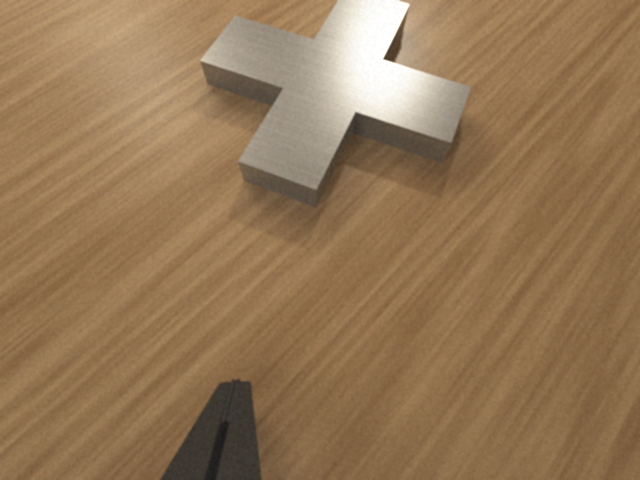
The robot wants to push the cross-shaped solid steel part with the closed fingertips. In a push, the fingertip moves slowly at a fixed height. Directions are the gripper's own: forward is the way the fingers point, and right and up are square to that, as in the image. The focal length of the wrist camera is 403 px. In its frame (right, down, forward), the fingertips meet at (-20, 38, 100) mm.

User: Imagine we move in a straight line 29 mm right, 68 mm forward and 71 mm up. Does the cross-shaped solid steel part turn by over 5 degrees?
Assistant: No.
